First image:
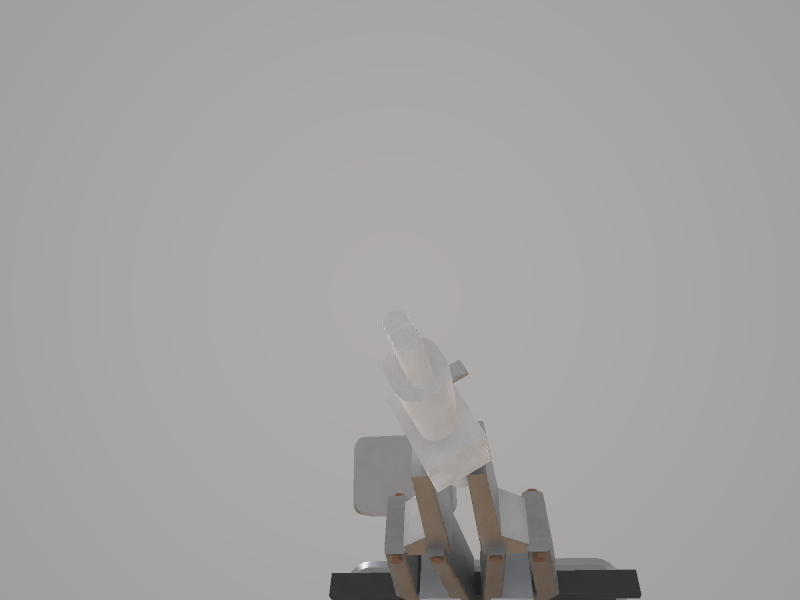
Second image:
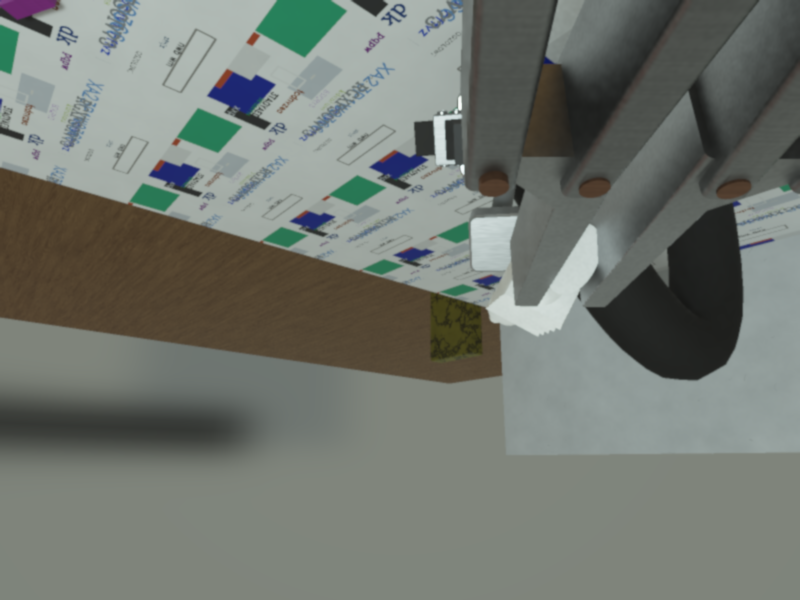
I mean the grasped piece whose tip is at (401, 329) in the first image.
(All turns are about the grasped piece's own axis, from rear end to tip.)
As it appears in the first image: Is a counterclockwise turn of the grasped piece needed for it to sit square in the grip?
No

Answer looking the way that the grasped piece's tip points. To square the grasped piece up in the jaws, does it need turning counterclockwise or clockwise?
Counterclockwise

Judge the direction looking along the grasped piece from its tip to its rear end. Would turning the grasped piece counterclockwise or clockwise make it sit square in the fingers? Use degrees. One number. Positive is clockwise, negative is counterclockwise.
28
